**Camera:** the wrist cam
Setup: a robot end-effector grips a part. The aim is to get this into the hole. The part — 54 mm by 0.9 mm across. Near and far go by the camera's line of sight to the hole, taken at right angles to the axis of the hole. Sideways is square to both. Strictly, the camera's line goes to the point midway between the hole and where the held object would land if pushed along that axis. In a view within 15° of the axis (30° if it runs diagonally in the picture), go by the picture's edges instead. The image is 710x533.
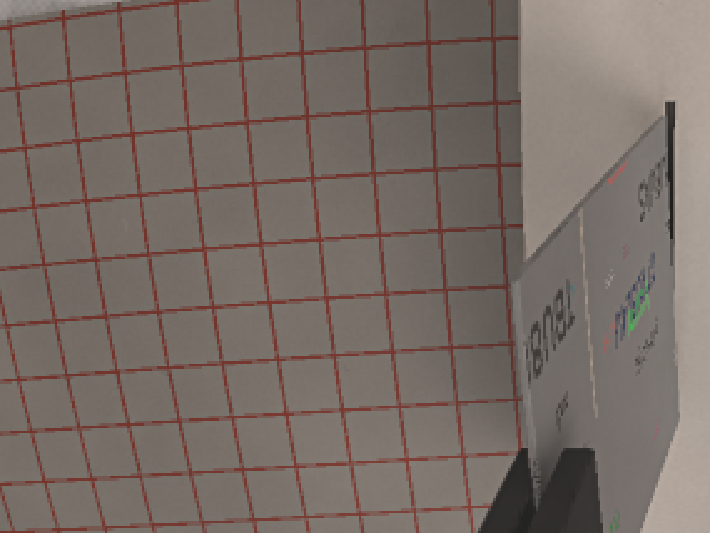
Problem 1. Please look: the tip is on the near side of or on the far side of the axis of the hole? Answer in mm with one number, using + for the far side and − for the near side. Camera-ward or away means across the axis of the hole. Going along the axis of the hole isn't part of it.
2

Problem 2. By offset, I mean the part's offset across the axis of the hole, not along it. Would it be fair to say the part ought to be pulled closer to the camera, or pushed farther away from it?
pulled

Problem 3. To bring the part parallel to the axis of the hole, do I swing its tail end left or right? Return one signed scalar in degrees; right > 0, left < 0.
1.9

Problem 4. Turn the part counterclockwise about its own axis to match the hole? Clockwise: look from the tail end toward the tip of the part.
no

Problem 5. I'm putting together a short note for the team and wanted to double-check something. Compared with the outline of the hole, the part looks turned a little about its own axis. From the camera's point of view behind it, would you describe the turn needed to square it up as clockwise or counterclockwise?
Clockwise

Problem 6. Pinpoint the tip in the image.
[669, 272]

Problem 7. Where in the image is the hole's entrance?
[668, 260]

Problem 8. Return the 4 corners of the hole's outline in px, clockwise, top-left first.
[665, 105], [674, 106], [673, 402], [665, 402]

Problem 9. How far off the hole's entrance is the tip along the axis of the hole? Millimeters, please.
1 mm

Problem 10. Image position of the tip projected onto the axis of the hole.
[667, 262]

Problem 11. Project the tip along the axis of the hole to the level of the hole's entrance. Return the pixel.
[670, 270]
